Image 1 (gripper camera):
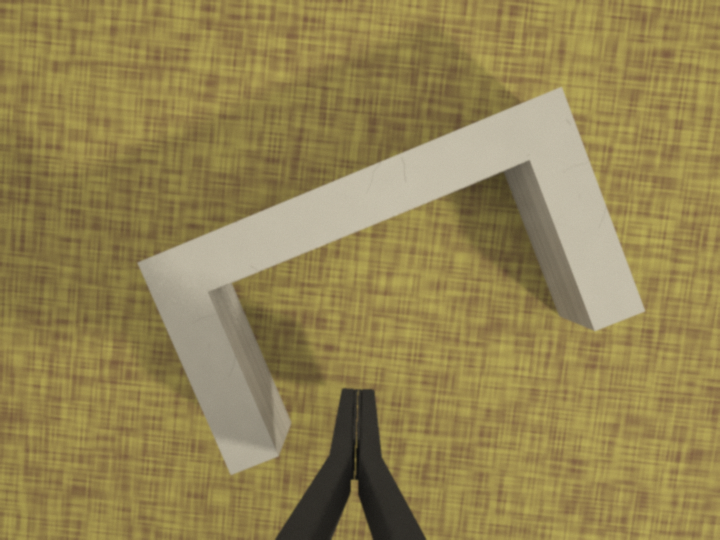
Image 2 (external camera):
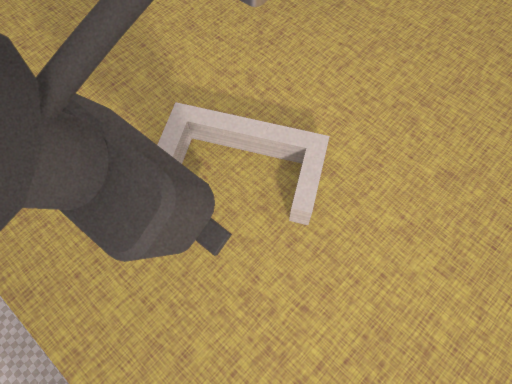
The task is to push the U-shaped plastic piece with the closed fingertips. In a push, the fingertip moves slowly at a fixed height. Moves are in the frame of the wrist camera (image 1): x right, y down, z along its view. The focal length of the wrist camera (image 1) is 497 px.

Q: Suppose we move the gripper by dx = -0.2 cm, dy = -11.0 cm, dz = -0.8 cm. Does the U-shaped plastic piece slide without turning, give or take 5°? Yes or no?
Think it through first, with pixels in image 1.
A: The push goes from [357, 409] to [350, 60].
In image 1, it goes mostly up.
The center of mass is at [375, 249].
The push's line passes left of the center of mass.
Pushing up, left of the center of mass, turns it clockwise.
Answer: No

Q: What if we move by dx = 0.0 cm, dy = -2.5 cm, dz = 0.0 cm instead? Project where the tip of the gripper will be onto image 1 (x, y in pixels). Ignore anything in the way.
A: [357, 331]

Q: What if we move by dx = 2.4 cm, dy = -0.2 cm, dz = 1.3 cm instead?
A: [426, 392]

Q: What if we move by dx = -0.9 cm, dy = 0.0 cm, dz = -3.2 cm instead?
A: [322, 443]

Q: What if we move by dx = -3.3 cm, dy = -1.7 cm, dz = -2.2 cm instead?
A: [239, 370]
